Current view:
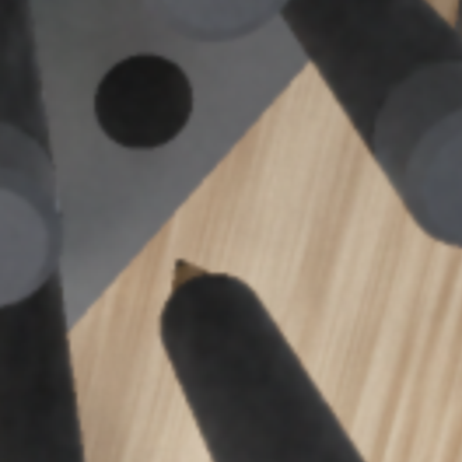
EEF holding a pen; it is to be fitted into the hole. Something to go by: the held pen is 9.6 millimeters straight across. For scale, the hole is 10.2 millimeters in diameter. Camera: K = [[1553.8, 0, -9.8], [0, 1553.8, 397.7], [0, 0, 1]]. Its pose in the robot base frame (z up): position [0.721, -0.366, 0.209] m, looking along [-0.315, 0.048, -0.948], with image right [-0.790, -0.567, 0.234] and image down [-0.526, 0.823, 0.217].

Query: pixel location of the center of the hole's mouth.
x=143, y=102

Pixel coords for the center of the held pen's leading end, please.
x=180, y=263

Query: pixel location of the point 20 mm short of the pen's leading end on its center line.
x=215, y=330

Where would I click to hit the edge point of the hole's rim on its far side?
x=157, y=147

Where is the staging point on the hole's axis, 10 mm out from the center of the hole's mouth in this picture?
x=154, y=136

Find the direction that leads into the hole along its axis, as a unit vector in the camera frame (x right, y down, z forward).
[-0.02, -0.49, 0.87]

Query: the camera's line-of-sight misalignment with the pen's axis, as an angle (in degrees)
19

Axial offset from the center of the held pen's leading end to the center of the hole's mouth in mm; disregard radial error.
12.2 mm

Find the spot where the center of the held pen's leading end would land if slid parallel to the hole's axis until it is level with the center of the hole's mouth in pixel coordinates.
x=165, y=215

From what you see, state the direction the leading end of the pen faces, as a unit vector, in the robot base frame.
[-0.06, -0.24, -0.97]

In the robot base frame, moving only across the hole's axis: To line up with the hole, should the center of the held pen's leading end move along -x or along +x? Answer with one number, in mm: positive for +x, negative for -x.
+10.1

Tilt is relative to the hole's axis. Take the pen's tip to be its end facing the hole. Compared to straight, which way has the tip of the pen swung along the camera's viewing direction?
Away from the camera

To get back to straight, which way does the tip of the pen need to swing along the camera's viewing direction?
Toward the camera

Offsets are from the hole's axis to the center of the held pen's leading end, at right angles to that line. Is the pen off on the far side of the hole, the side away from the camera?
Yes

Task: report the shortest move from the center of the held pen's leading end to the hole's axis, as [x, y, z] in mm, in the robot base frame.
[10.1, -7.6, 2.9]

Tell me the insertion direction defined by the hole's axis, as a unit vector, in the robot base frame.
[0.00, -0.35, -0.94]

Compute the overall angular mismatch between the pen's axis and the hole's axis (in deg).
8
